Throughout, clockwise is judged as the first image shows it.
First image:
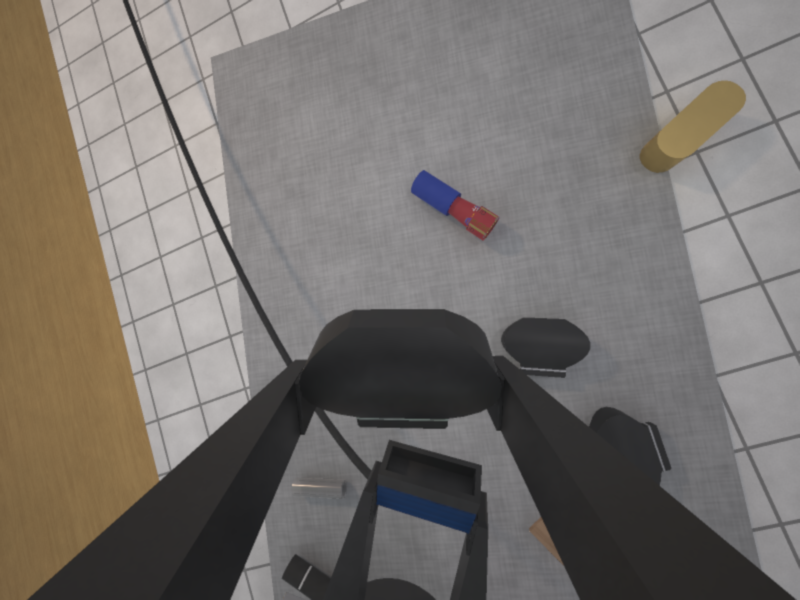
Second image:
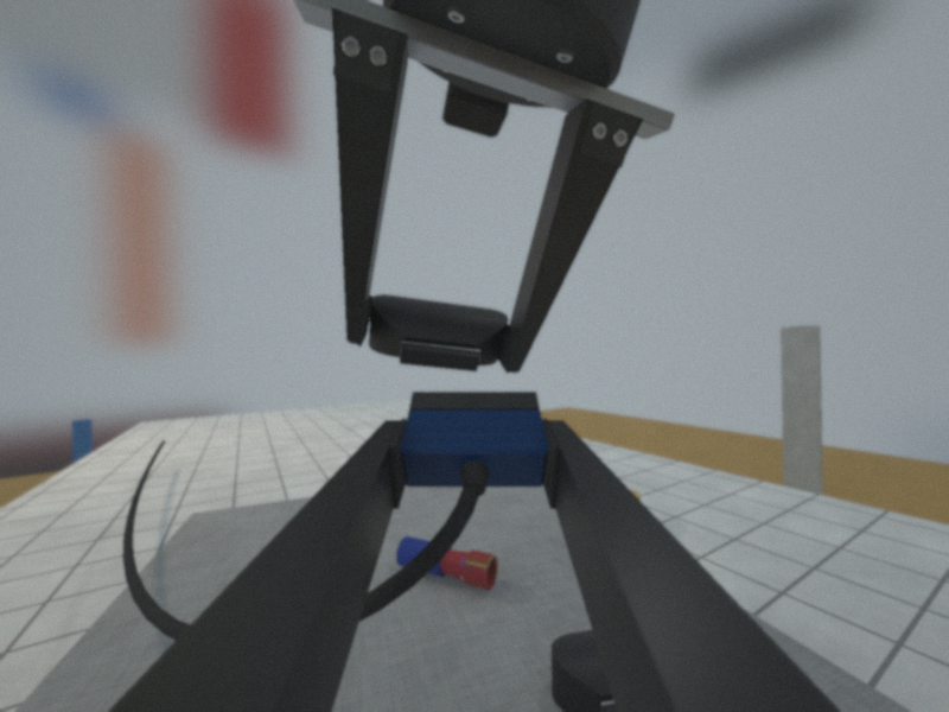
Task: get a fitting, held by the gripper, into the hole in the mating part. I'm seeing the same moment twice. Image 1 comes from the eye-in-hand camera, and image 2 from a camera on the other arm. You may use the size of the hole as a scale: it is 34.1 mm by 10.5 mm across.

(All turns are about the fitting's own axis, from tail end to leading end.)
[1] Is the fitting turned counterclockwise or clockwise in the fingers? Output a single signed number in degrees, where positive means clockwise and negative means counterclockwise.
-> +4

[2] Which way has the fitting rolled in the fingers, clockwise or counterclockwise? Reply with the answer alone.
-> clockwise
